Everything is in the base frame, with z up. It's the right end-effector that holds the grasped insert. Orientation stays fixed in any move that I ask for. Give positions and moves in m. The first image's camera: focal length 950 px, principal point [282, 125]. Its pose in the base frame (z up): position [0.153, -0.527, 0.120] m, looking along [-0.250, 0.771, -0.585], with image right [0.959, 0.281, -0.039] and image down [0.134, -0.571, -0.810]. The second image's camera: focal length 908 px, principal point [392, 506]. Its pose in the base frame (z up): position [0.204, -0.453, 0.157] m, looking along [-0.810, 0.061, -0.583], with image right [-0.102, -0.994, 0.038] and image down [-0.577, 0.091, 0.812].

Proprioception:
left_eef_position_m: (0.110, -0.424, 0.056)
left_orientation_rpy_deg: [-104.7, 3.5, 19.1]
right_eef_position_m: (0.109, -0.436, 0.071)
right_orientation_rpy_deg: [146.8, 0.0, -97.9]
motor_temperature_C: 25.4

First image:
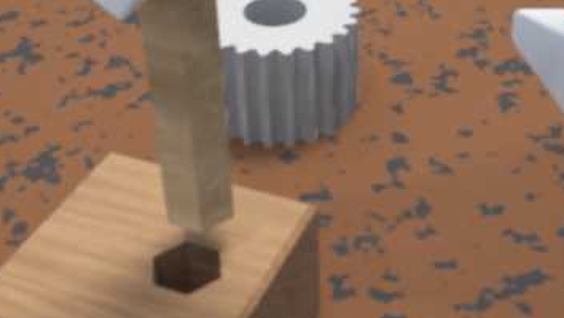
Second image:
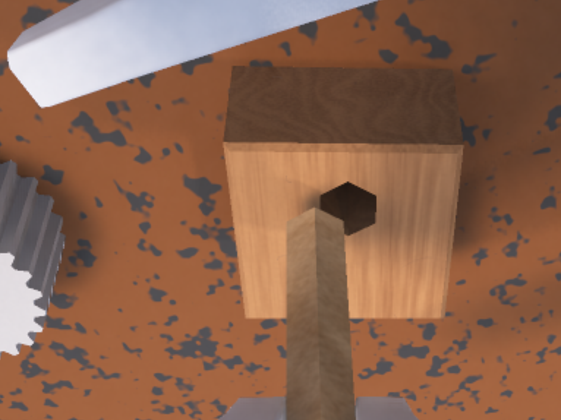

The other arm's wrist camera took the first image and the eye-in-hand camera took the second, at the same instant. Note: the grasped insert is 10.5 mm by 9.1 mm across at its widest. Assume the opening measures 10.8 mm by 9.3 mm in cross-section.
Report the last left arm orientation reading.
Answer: [-104.7, 3.5, 19.1]
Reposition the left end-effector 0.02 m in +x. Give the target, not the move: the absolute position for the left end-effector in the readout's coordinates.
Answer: (0.130, -0.424, 0.056)
